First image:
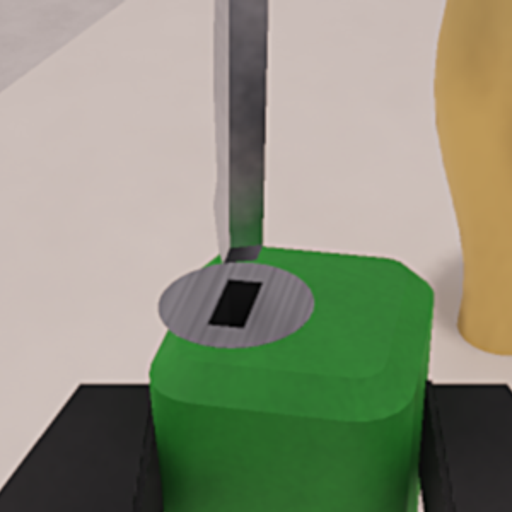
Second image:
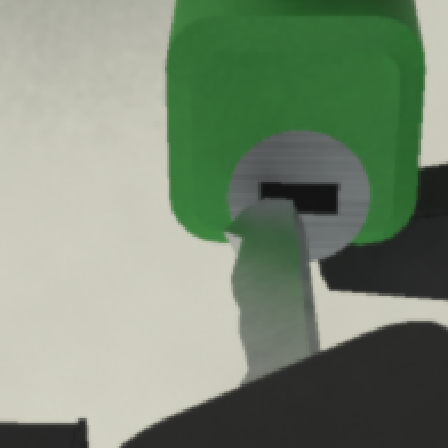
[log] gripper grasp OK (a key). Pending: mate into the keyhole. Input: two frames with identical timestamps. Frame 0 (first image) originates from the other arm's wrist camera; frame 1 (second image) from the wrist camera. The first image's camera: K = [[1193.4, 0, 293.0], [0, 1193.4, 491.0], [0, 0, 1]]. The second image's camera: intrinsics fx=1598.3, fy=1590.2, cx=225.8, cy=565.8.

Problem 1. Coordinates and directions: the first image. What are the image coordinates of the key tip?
[237, 255]
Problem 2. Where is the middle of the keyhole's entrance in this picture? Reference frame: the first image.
[235, 303]
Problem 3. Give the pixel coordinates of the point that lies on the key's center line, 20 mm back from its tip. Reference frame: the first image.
[238, 13]
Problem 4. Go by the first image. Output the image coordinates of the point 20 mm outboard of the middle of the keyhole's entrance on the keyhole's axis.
[223, 61]
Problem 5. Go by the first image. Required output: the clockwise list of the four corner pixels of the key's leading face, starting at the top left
[218, 250], [251, 246], [256, 260], [223, 263]
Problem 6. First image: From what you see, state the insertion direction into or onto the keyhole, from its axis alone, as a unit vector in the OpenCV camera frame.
[0.01, 0.75, 0.66]
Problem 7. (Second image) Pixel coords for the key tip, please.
[262, 216]
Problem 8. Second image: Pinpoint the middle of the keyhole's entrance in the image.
[298, 198]
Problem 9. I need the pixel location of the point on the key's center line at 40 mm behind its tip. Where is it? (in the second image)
[278, 444]
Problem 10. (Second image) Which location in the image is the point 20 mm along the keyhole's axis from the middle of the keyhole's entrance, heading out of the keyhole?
[300, 307]
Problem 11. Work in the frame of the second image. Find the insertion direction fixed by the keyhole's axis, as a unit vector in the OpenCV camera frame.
[0.03, -0.62, 0.79]
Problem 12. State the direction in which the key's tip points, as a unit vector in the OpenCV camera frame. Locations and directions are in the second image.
[-0.01, -0.57, 0.82]
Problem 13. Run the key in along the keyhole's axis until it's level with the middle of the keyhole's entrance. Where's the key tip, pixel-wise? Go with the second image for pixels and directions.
[262, 203]
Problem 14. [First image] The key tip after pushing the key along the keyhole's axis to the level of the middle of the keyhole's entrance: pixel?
[238, 282]
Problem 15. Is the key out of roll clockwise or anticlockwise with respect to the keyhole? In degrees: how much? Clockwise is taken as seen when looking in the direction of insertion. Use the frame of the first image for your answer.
Anticlockwise, 25°
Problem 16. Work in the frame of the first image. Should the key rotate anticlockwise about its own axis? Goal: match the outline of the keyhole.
No
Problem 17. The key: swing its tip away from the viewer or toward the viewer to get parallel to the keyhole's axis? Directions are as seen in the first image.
Toward
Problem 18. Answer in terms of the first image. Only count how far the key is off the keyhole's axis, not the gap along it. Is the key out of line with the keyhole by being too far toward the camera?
No
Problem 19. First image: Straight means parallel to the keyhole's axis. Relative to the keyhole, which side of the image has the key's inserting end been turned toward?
Left
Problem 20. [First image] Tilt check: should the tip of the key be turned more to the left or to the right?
right
